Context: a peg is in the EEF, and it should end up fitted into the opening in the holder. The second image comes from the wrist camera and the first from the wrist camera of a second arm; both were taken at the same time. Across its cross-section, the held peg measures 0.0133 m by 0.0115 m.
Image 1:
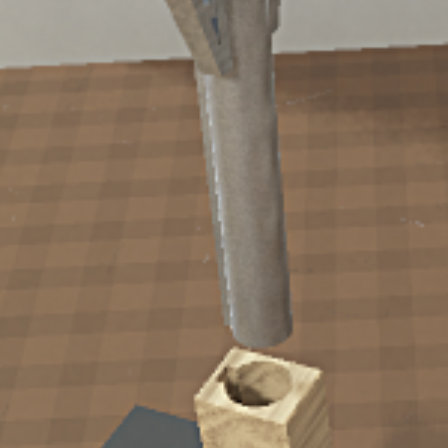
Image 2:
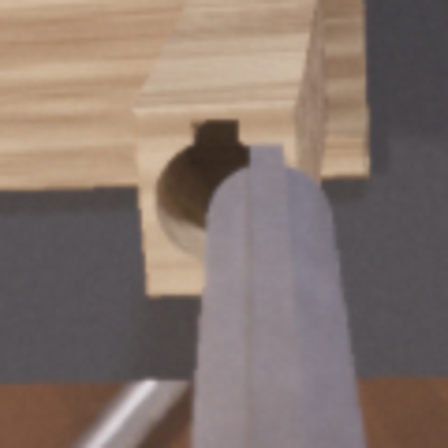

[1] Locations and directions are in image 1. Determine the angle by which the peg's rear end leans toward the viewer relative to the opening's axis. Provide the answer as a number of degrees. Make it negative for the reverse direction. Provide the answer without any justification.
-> -4
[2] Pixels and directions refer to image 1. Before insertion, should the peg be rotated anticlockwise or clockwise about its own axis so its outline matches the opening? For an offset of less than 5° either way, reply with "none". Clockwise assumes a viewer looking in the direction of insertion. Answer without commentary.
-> none
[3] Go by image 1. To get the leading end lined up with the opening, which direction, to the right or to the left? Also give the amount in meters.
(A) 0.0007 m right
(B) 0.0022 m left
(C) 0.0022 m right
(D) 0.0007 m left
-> B
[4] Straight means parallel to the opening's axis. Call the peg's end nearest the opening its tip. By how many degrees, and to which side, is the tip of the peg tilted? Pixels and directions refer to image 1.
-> 2° to the left
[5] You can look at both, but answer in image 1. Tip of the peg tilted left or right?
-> Left
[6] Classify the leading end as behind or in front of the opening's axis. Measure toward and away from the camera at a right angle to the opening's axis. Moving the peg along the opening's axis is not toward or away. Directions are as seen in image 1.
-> Behind
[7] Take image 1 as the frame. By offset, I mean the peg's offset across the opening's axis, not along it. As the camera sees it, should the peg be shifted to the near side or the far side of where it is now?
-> the near side
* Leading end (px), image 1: (263, 332)
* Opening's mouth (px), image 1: (258, 383)
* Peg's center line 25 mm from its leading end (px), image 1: (252, 219)
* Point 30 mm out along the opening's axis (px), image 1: (239, 258)
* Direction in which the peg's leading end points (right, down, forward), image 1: [0.02, 0.77, 0.63]
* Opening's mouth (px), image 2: (220, 202)
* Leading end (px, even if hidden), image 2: (269, 220)
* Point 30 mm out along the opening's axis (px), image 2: (186, 319)
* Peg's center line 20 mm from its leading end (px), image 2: (272, 300)
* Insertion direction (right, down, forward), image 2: [0.17, -0.35, 0.92]
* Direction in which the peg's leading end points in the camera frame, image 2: [0.09, -0.35, 0.93]
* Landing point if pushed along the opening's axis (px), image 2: (274, 192)
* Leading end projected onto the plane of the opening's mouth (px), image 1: (267, 364)
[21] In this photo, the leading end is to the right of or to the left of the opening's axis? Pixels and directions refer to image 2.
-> Right
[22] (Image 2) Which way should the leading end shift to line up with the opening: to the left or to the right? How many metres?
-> 0.0049 m left
